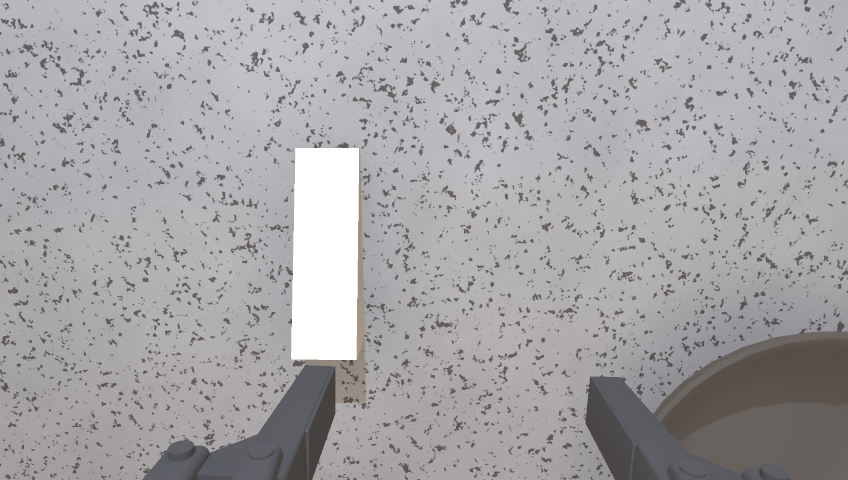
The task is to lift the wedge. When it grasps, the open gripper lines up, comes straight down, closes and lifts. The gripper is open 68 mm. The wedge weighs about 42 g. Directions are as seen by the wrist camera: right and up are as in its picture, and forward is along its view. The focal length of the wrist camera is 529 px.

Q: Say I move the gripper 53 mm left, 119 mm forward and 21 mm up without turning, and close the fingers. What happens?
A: It's held firmly, and lifts cleanly.

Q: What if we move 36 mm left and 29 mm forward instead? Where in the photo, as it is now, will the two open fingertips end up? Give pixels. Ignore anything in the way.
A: [238, 364] and [447, 372]

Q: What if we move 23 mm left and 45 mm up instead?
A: [252, 223] and [503, 232]

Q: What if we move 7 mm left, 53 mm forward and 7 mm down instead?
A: [339, 368] and [523, 375]

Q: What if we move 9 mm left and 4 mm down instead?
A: [303, 403] and [555, 413]
